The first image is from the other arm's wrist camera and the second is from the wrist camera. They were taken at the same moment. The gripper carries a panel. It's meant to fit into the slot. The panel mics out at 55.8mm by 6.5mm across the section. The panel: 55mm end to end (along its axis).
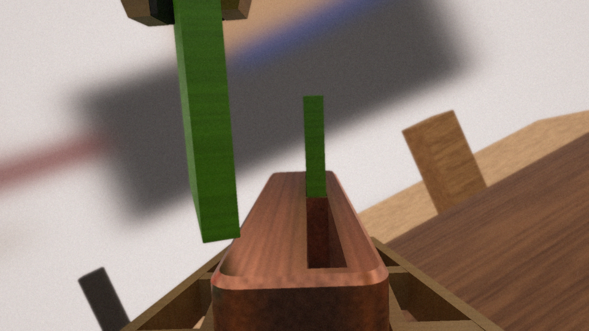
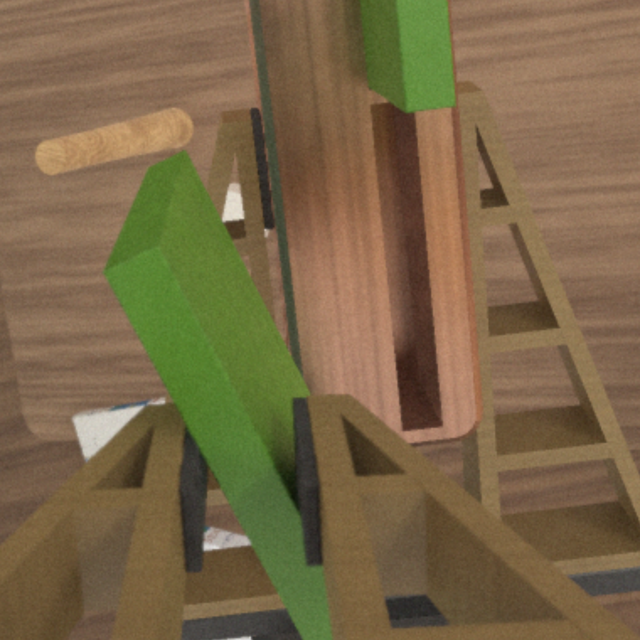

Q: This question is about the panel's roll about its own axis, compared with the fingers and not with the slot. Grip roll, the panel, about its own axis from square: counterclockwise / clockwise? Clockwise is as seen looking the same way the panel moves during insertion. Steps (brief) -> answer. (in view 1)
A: Across its leading end, its midline runs from (194, 206) to (221, 202)
Square in the fingers, that would run from (195, 204) to (221, 203)
So it's rolled about 23° counterclockwise
Final answer: counterclockwise
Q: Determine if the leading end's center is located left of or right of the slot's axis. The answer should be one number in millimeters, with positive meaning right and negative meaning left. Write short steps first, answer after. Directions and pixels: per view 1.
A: Leading end at (208, 204), slot at (320, 222)
Gap along the axis ≈ 6.0 mm
Pushed straight in, it lands at (209, 228)
Its miss has a component of 110.7 px left
Scale that way ≈ 4.08 px/mm
Offset = 110.7 / 4.08 = 27.1 mm
Final answer: -27.1
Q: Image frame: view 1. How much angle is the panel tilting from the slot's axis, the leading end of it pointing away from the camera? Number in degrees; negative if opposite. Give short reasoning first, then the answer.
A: If it were straight, the panel would be seen about 78° from end-on
It's seen about 76° from end-on
Its rear end leans 78 - 76 = 2° toward the camera, so its leading end points away from the camera
Final answer: 2
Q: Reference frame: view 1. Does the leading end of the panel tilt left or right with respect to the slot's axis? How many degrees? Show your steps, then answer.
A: Leading end at (208, 204)
30 mm back along its center line: (196, 78)
If it were straight, that would be at (199, 78)
The difference has a component of 2.7 px left
At about 4.41 px/mm, that's 2.7 / 4.41 = 0.6 mm
Its rear end leans asin(0.6 / 30) = 1° that way, so its leading end points right
Final answer: right, 1°
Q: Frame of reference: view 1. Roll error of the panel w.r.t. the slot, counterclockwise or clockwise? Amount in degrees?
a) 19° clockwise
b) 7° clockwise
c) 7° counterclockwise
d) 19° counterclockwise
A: d
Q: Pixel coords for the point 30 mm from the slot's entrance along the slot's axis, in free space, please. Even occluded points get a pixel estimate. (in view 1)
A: (316, 100)
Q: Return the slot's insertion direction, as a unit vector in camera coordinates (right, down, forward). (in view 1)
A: [0.04, 0.99, 0.12]
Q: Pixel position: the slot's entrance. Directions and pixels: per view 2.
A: (407, 270)
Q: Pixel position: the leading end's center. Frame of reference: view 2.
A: (246, 311)
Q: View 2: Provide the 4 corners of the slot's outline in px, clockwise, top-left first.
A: (370, 104), (413, 99), (443, 426), (402, 431)
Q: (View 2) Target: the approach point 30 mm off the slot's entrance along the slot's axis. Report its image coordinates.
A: (446, 330)
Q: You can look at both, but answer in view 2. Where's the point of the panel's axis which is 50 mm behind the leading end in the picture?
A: (249, 461)
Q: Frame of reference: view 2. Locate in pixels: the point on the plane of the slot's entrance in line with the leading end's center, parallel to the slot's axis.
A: (245, 300)
